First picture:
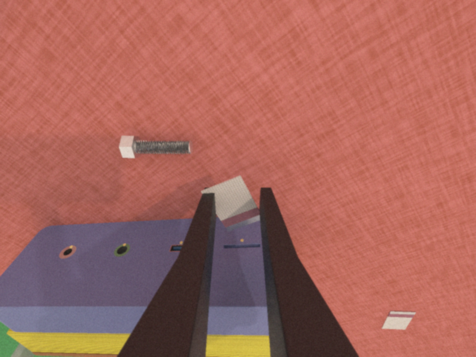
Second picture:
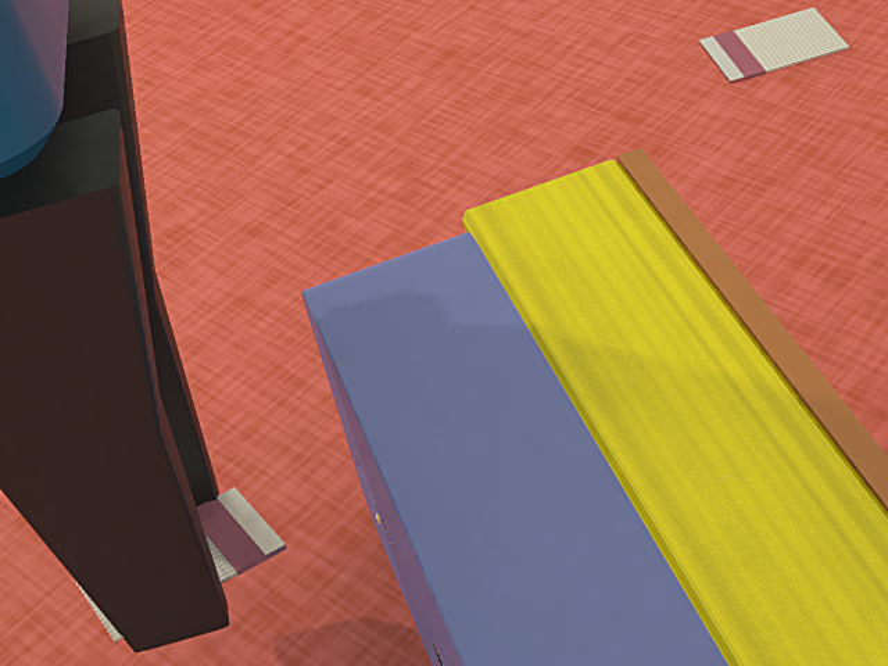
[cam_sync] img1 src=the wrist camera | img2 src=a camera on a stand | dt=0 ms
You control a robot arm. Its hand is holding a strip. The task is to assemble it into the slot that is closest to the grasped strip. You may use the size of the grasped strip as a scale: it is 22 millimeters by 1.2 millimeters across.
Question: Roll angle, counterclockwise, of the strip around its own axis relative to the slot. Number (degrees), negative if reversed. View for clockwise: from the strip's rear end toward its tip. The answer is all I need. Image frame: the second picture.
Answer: 9

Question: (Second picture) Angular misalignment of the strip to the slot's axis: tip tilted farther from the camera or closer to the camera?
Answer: Farther

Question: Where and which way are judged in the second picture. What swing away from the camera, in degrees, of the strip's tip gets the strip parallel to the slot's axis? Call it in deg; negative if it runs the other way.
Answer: -13

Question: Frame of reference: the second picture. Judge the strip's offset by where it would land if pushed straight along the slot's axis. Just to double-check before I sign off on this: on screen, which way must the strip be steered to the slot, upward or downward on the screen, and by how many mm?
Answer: Downward, 5 mm

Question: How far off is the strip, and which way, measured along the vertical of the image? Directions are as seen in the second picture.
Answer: 5 mm toward the top

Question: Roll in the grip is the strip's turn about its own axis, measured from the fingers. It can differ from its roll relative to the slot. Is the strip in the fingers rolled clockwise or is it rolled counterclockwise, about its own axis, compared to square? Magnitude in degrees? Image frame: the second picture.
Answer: Counterclockwise, 6 degrees

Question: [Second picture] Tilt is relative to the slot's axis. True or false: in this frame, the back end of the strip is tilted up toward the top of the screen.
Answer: False
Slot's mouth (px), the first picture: [241, 245]
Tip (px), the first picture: [245, 224]
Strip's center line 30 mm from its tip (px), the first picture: [223, 188]
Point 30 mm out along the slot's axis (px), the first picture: [234, 211]
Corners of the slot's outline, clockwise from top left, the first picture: [223, 245], [260, 243], [260, 246], [223, 248]
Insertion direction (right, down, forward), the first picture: [0.14, 0.80, 0.59]
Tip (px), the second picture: [260, 517]
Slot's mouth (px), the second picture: [374, 503]
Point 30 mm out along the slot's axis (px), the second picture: [220, 561]
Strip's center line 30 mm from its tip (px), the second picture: [112, 596]
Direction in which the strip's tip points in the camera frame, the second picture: [0.83, -0.43, 0.35]
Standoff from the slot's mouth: 21 mm
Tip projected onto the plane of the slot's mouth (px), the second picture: [364, 478]
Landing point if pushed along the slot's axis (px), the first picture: [249, 247]
